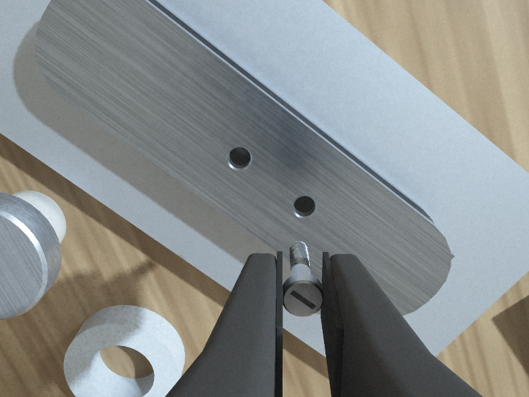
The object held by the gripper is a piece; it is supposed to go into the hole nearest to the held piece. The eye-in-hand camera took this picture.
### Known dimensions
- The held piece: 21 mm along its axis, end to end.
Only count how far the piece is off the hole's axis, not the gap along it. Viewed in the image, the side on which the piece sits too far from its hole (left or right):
Left
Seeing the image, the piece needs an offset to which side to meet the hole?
The right
